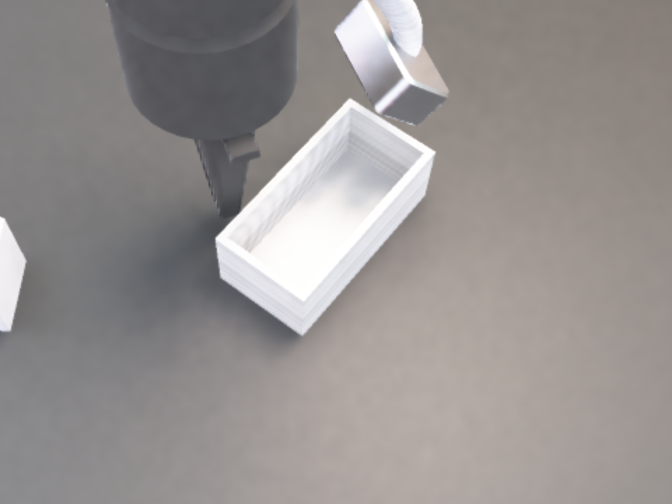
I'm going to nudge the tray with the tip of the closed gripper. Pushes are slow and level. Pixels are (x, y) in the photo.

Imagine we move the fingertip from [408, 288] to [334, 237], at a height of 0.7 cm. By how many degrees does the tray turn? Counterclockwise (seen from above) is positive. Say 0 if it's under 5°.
0

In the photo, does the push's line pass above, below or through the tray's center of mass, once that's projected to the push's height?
Through it

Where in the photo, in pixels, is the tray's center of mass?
[326, 220]

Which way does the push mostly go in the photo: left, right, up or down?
left
